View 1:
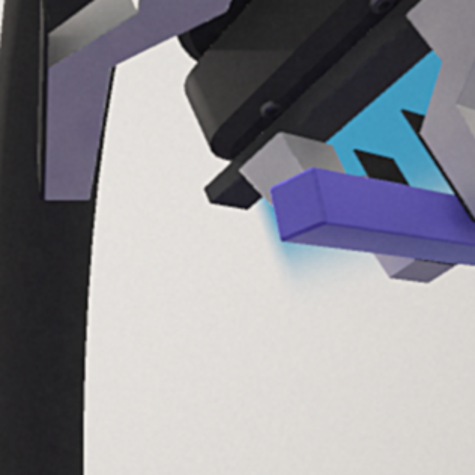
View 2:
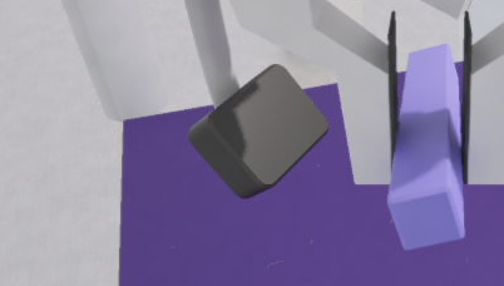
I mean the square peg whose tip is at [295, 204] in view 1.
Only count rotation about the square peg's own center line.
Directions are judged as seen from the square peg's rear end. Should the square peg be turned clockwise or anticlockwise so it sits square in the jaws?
clockwise

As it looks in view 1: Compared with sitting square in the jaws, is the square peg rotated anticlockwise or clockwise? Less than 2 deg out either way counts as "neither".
clockwise

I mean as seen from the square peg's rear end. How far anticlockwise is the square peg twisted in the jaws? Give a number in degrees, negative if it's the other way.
15

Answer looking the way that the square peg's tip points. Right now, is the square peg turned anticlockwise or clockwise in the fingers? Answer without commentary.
anticlockwise
